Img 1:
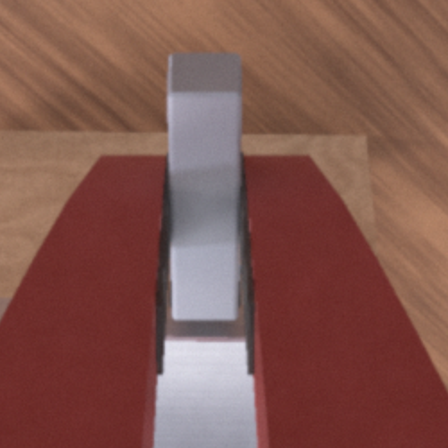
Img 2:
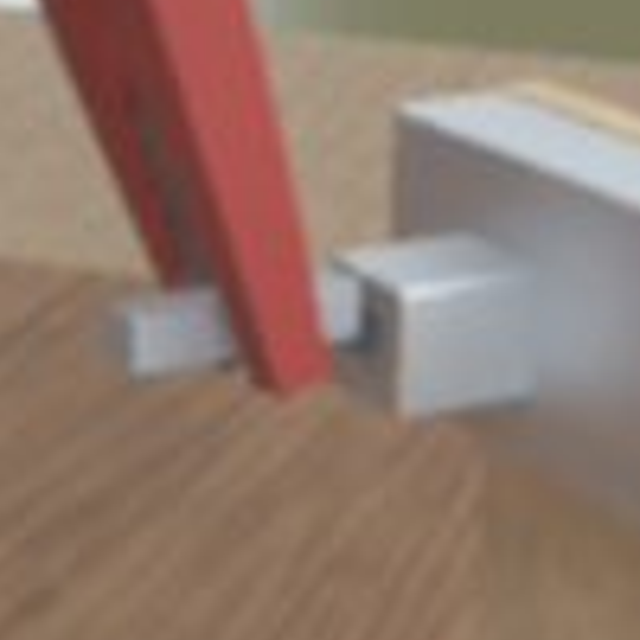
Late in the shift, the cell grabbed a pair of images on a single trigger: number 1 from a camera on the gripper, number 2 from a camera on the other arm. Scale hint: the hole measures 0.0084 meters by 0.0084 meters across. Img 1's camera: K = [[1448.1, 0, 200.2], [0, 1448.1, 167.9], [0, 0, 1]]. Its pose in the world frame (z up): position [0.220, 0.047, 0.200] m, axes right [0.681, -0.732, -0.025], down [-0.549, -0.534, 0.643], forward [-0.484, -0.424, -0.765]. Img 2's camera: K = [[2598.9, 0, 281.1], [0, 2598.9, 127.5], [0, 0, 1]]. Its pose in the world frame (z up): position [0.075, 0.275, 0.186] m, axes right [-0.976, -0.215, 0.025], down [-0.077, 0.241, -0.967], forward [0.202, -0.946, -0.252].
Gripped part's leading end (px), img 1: (205, 298)
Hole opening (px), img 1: (205, 285)
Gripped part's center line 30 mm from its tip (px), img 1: (204, 89)
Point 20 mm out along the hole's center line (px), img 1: (205, 154)
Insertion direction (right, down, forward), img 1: [0.00, 0.77, 0.64]
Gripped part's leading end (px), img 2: (343, 301)
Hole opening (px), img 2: (361, 337)
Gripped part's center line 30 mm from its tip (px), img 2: (132, 337)
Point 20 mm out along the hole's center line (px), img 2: (224, 361)
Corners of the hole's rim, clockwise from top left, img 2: (344, 296), (380, 315), (378, 378), (342, 358)
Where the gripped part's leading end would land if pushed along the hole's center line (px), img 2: (362, 298)
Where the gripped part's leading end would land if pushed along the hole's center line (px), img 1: (205, 315)
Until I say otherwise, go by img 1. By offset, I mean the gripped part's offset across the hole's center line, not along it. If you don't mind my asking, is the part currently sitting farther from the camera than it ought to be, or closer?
closer
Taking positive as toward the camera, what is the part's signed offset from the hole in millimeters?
+5 mm
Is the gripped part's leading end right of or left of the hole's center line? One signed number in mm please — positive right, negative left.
0
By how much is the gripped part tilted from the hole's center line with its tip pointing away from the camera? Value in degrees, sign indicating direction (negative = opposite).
0
